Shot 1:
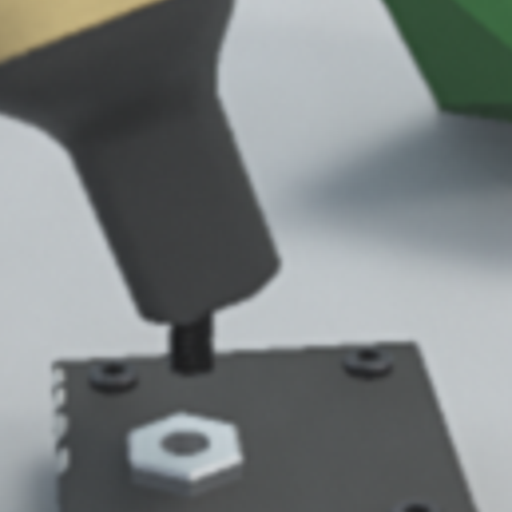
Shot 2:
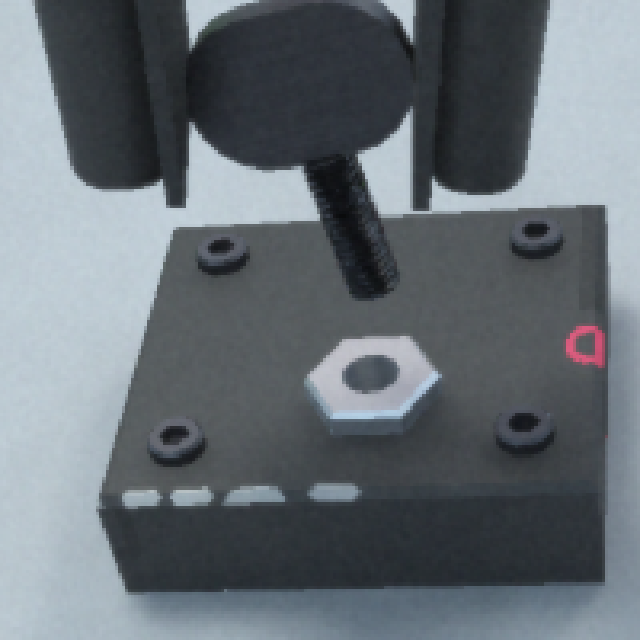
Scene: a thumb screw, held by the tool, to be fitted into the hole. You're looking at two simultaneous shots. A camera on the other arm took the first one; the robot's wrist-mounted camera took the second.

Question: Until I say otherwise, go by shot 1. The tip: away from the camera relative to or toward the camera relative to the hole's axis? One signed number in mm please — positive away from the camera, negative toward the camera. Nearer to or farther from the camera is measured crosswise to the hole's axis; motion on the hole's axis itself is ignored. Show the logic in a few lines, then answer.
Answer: Shot 1: tip at (190, 369), hole at (185, 443)
Shot 2: tip at (374, 285), hole at (370, 373)
Let g be the gap along the axis, d the offset away from shot 1's camera, and s the offset to the right in shot 1
s ≈ 0.6 mm
In shot 1 it looks 6.0 mm out along the axis: 0.86 g + 0.51 d = 6.0
In shot 2 it looks 1.4 mm across the axis (right is positive): -0.96 d + 0.28 s = 1.4
Solving: g = 7.7 mm, d = -1.3 mm
Final answer: -1.3
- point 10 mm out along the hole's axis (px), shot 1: (182, 337)
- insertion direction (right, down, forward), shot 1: [0.02, 0.88, 0.47]
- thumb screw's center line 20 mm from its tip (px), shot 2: (281, 30)
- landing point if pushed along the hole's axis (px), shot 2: (388, 368)
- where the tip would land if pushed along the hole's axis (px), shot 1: (192, 450)
